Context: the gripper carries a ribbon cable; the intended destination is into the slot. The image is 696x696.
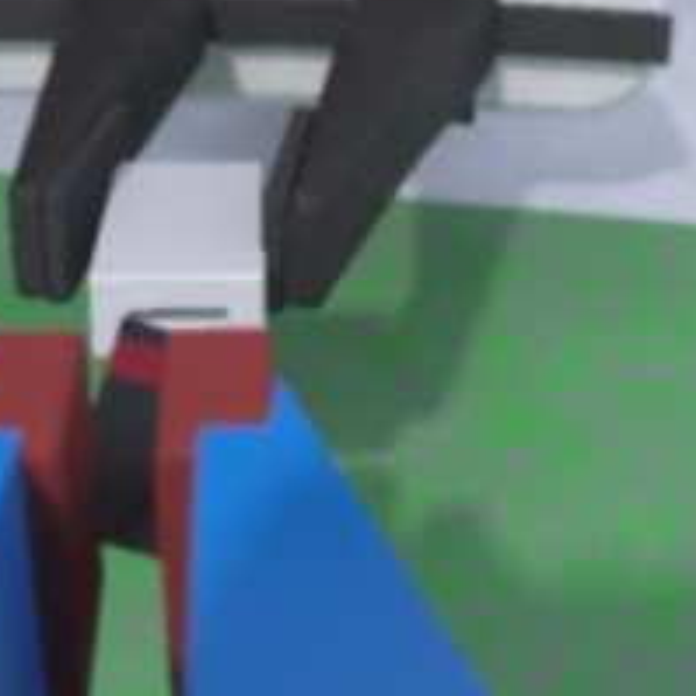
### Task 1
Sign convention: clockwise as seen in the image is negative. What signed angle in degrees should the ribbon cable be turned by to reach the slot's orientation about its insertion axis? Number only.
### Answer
18
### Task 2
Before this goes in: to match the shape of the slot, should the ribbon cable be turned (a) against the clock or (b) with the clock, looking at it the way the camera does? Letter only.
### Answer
a
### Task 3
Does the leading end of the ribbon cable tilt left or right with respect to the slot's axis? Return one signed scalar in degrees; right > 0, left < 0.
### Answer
+3
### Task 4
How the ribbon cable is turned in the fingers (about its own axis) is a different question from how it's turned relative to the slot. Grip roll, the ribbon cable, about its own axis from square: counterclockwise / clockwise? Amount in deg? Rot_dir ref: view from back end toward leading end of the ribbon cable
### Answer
18° clockwise
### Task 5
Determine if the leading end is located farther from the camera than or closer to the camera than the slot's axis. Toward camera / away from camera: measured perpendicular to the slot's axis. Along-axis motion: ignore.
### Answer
Closer
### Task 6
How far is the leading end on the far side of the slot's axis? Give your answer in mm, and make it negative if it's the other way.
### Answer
-5.2
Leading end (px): (170, 332)
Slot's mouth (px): (177, 317)
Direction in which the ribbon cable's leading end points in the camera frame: [-0.07, -0.45, 0.89]
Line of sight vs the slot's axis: 24°
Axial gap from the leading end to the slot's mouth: 14.9 mm
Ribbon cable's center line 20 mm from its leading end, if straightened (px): (159, 458)
